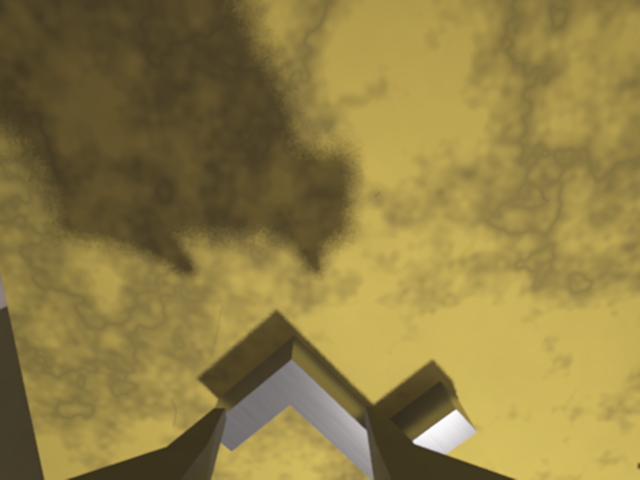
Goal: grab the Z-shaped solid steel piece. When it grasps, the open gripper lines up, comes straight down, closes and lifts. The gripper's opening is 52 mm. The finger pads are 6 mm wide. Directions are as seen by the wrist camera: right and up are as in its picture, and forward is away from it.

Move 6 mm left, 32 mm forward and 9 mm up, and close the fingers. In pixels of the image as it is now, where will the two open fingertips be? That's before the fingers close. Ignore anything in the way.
(231, 359) and (342, 358)

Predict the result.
It slips out as the fingers close.
